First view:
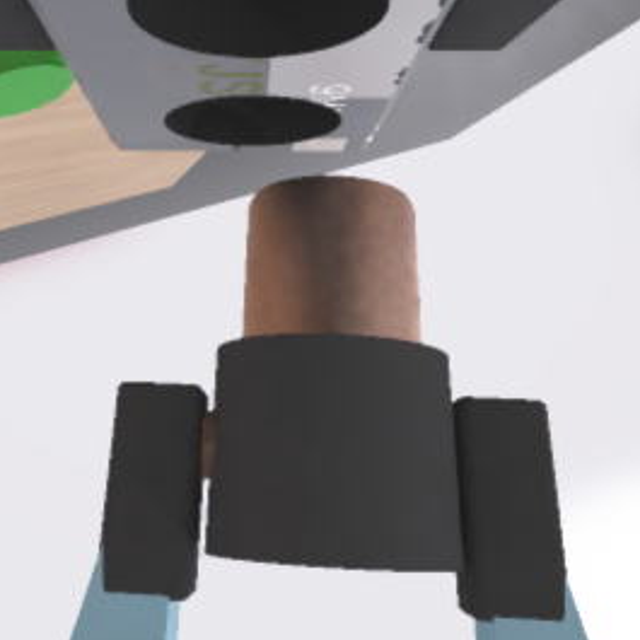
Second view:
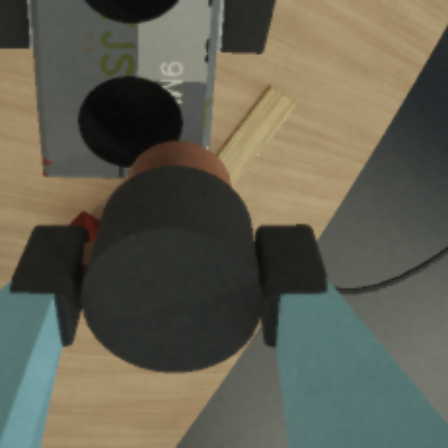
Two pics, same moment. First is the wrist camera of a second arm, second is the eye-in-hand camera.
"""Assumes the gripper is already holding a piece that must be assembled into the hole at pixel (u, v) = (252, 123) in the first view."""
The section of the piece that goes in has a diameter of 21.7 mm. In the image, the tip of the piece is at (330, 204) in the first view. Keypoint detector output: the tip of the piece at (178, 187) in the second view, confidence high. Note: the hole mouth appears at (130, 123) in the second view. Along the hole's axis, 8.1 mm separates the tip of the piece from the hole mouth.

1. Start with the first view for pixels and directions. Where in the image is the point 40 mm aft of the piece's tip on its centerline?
(331, 554)
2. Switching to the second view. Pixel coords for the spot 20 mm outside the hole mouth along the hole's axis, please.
(124, 178)
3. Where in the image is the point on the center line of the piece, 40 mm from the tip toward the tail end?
(171, 304)
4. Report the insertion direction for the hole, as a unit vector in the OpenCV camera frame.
[-0.05, -0.54, 0.84]
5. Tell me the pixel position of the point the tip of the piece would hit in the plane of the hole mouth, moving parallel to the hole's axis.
(178, 165)
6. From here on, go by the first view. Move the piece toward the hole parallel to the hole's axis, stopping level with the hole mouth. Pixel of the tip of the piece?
(328, 144)
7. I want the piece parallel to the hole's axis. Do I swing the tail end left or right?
right
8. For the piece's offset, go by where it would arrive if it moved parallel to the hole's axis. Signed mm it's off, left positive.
-10 mm
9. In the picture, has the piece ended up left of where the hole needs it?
No
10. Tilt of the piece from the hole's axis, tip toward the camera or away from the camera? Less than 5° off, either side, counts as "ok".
away
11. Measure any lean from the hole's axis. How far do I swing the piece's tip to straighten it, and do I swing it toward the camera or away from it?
9°, toward the camera
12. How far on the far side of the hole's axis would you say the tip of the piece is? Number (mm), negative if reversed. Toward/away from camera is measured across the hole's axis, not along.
+11
